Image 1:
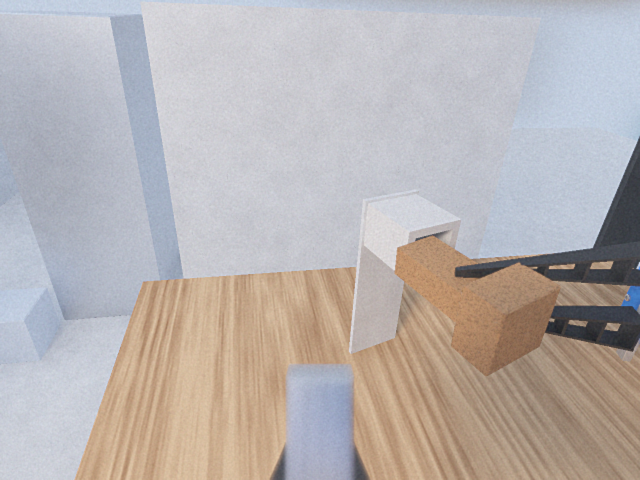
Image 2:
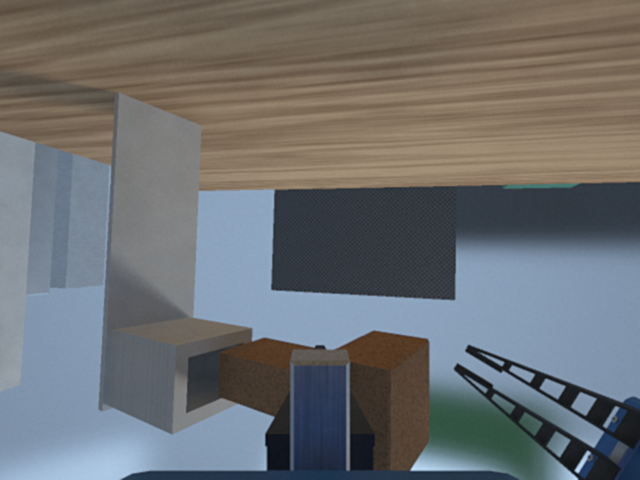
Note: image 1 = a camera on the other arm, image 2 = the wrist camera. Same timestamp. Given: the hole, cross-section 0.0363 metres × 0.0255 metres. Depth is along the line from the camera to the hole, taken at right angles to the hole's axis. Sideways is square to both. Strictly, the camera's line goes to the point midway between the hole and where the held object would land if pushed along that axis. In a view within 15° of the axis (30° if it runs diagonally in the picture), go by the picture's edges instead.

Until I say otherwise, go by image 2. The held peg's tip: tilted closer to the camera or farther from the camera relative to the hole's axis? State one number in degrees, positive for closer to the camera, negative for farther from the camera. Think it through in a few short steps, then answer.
If it were straight, the held peg would be seen about 49° from end-on
It's seen about 47° from end-on
Its back end leans 49 - 47 = 2° closer to the camera, so its tip points farther from the camera
So: -2

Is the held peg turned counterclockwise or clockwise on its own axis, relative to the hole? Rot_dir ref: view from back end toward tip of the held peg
counterclockwise

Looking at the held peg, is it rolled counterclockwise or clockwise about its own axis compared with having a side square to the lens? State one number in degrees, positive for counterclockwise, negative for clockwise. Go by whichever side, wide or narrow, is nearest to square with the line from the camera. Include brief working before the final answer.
Across its tip, its midline runs from (243,385) to (243,344)
Square to the camera, that would run from (236,386) to (250,344)
So it's rolled about 26° counterclockwise
So: 26

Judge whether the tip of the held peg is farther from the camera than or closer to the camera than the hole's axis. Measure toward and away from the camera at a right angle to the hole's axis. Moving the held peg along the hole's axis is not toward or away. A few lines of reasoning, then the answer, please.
Image 2: tip at (243,365), hole at (217,374)
Image 1: tip at (413,254), hole at (431,248)
Let g be the gap along the axis, d the offset away from image 2's camera, and s the offset downward in image 2
s ≈ -7.9 mm
In image 2 it looks 11.5 mm out along the axis: 0.72 g + 0.7 d + 0.02 s = 11.5
In image 1 it looks -7.9 mm out along the axis: 0.79 g - 0.59 d - 0.14 s = -7.9
Solving: g = 0.6 mm, d = 16.1 mm
So: farther
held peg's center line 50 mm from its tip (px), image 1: (464,290)
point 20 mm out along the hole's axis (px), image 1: (450,261)
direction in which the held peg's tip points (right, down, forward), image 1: [-0.49, -0.44, 0.76]
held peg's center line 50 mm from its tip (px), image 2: (319,385)
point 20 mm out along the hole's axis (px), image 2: (246,383)
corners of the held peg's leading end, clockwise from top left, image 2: (219,352), (264,337), (264,376), (219,397)
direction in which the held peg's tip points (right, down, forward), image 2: [-0.83, 0.00, 0.55]
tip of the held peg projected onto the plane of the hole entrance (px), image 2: (242,364)
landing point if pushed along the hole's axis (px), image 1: (413,254)

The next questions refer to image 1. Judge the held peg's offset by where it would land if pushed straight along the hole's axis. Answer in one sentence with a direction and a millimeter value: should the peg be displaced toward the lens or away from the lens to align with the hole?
It should be displaced 13.6 mm away from the lens.
